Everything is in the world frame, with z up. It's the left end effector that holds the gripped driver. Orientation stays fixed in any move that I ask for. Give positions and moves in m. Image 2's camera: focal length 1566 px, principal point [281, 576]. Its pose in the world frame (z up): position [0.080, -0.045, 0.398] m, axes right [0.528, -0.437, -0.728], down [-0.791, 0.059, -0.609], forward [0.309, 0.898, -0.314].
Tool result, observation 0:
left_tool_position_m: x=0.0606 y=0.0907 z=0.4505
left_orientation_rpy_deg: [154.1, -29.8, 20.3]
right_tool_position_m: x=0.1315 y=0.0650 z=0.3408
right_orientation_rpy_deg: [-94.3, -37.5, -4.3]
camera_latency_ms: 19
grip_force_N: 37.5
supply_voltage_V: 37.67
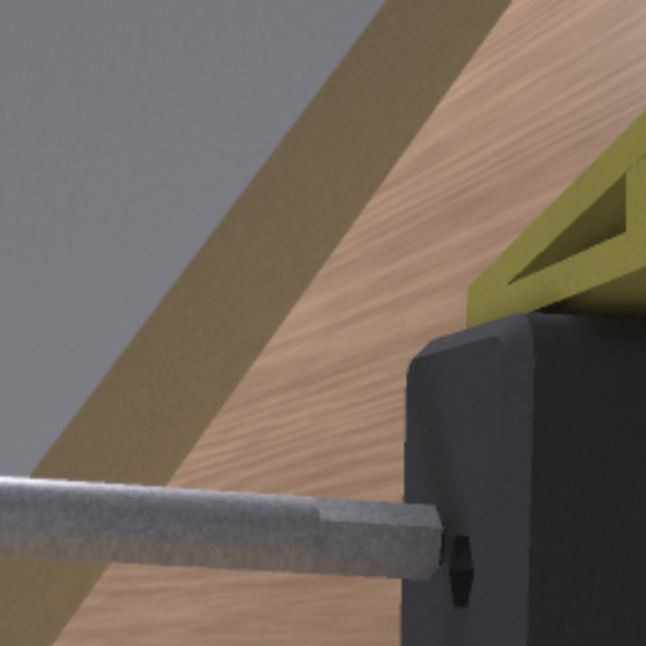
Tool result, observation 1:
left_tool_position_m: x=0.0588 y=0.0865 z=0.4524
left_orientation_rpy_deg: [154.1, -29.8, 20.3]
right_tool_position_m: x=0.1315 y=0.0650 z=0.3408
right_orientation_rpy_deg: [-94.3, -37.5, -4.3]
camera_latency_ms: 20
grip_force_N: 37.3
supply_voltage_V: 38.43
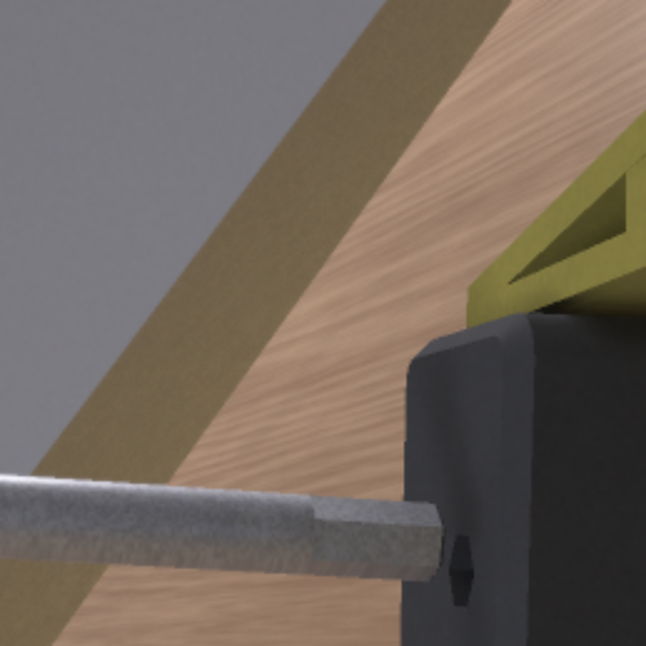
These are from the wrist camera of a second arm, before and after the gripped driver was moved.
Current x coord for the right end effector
0.1315 m
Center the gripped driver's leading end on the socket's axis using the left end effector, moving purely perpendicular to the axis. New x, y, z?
x=0.0576 y=0.0892 z=0.4507
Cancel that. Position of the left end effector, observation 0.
x=0.0606 y=0.0907 z=0.4505
